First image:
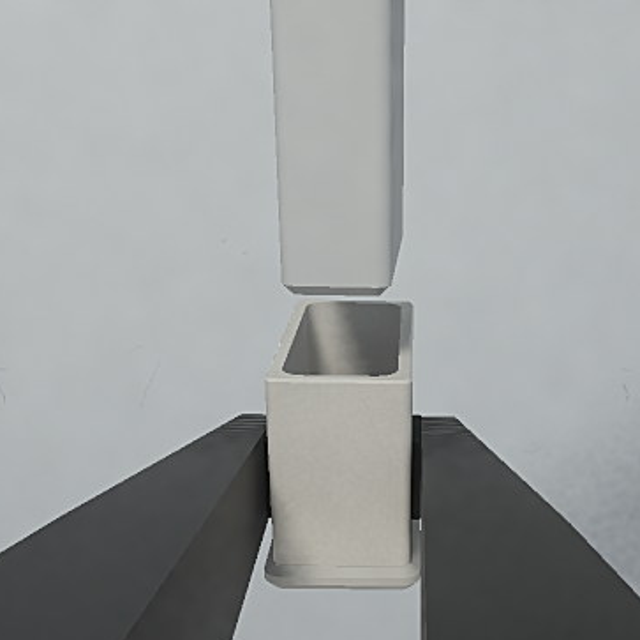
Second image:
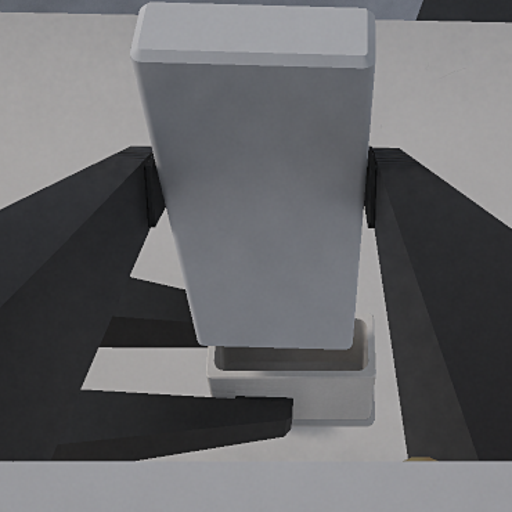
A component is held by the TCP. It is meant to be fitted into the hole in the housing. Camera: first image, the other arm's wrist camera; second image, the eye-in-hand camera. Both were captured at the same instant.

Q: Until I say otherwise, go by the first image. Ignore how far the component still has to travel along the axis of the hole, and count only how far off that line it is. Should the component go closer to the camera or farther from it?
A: Farther
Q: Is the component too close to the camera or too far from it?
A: Too close
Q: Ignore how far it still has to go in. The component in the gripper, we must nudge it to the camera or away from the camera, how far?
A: Away from the camera, 4 mm.
